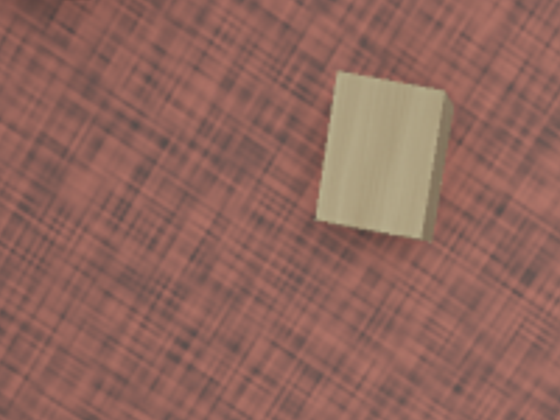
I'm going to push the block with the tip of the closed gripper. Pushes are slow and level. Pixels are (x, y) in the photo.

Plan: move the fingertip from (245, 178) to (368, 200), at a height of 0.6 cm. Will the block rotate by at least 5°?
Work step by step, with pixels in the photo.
In the photo, it goes mostly right.
The center of mass is at (387, 161).
The push's line passes below the center of mass.
Pushing right, below the center of mass, turns it counterclockwise.
Answer: Yes.
